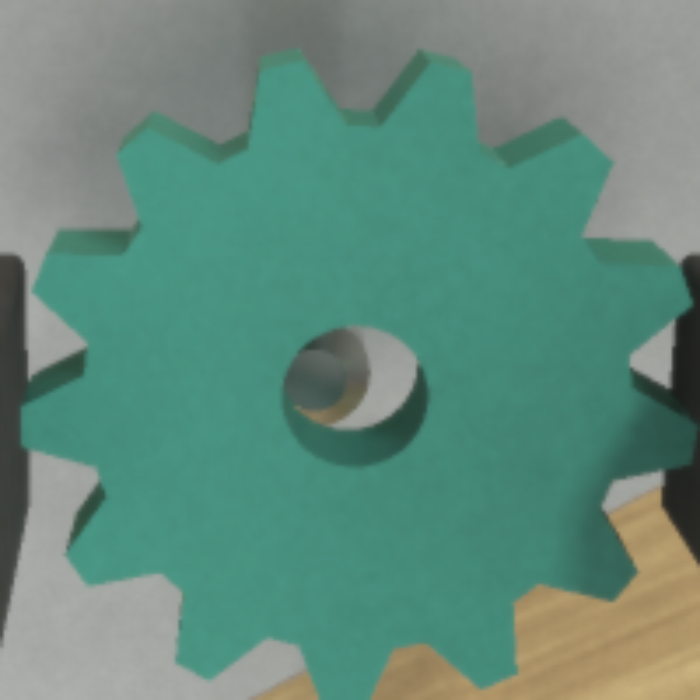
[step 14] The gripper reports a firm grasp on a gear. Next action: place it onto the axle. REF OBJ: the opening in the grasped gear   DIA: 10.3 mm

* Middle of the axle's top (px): (314, 380)
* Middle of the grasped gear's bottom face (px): (348, 363)
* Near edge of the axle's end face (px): (308, 350)
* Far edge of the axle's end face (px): (320, 410)
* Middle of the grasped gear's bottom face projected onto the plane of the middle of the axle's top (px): (347, 359)
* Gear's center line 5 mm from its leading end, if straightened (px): (353, 383)
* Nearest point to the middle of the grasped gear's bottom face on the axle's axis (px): (315, 384)
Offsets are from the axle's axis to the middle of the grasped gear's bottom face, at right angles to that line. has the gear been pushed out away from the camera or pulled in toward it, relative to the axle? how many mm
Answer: pulled in toward the camera, 1 mm
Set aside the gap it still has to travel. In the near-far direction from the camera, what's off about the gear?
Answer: It's too near the camera.
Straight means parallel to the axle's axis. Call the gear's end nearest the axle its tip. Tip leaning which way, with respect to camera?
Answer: Away from the camera.
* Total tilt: 2 degrees
